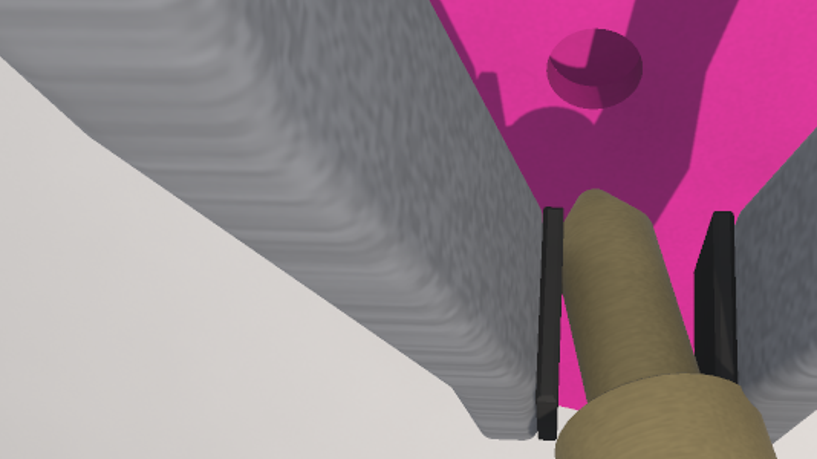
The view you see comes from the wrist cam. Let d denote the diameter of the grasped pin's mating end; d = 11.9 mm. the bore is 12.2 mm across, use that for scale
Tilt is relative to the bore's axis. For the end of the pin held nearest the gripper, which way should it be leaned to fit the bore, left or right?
left
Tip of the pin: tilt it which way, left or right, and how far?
10.9° to the right
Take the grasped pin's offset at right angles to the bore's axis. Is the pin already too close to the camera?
No
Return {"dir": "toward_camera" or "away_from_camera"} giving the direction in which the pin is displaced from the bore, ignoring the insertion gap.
{"dir": "away_from_camera"}
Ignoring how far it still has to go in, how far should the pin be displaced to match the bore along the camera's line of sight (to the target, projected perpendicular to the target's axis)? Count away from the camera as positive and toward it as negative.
-5.6 mm
